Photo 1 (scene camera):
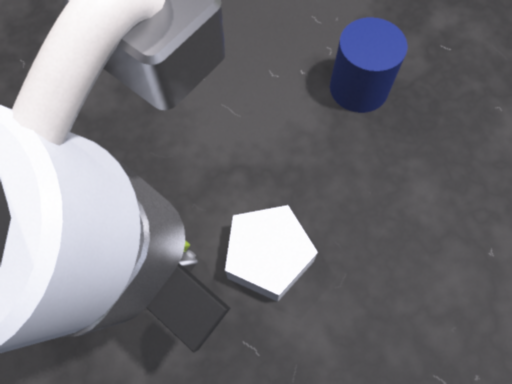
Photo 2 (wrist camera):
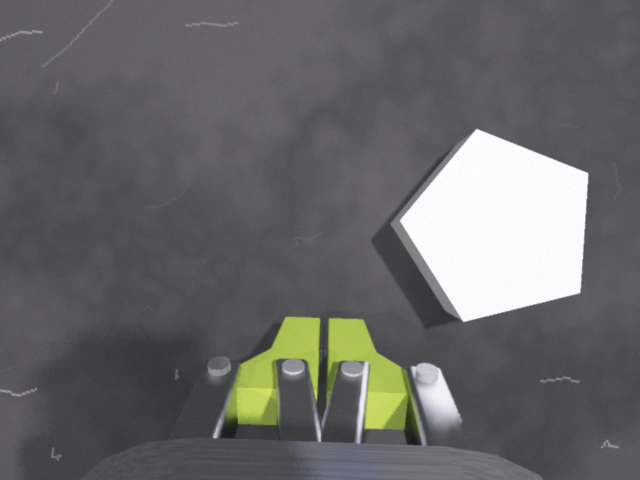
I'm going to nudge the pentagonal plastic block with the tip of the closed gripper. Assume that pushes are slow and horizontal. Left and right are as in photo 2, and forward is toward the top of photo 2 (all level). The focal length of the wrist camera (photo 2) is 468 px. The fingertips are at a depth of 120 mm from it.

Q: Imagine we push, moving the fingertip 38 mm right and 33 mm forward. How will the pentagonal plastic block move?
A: It slides, and turns clockwise by about 20° (seen from above).

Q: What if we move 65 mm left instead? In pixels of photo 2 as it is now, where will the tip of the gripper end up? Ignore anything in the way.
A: (73, 332)

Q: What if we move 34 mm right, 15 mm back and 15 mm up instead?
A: (473, 414)

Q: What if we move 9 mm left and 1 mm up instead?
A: (288, 333)

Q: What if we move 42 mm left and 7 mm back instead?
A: (161, 361)
